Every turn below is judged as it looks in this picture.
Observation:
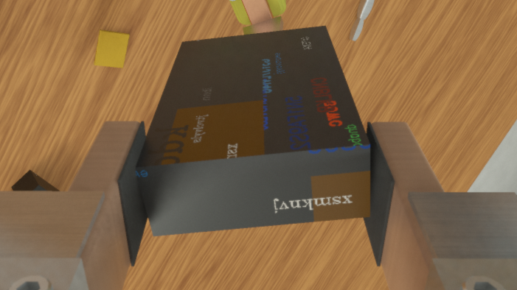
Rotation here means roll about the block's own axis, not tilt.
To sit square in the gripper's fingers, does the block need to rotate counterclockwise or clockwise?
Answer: Clockwise
